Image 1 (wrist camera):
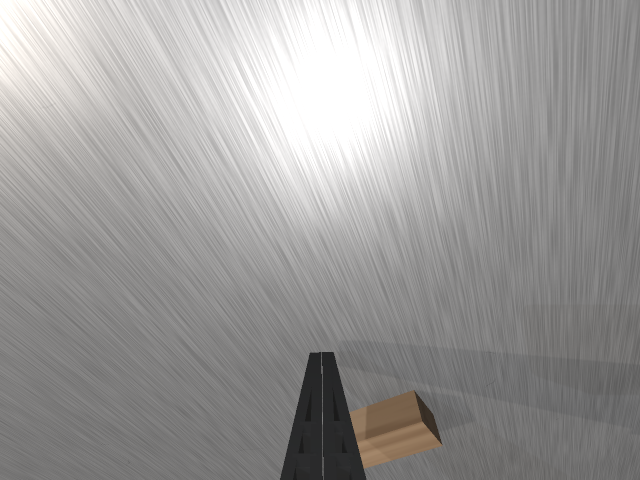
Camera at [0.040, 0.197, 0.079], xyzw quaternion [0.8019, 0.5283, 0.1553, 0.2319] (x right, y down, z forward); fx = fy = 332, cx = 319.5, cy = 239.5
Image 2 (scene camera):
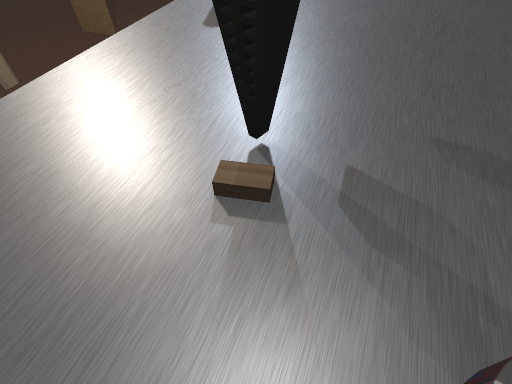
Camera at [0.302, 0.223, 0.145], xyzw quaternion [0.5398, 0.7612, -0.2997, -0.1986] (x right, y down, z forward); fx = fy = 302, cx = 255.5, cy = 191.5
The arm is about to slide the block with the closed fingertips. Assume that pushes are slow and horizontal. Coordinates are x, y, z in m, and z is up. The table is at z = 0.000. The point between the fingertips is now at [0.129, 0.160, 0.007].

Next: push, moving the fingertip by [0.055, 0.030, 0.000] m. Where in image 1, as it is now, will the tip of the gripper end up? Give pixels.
[443, 426]

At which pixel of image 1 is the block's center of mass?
[386, 430]

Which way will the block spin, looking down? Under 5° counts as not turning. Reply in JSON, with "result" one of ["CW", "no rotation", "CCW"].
{"result": "CW"}
